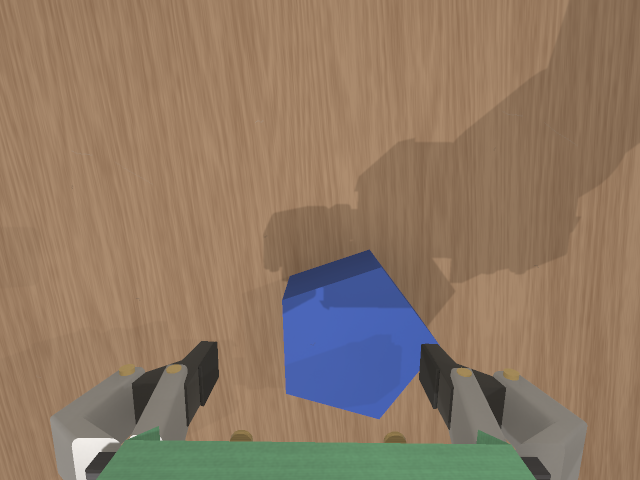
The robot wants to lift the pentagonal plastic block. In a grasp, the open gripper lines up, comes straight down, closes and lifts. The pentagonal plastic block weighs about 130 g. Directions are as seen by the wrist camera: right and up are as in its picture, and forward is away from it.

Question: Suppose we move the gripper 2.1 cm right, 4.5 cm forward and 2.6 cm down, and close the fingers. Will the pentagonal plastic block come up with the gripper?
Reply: Yes

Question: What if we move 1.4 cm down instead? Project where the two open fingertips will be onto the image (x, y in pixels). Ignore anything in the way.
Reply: (218, 395) and (419, 397)
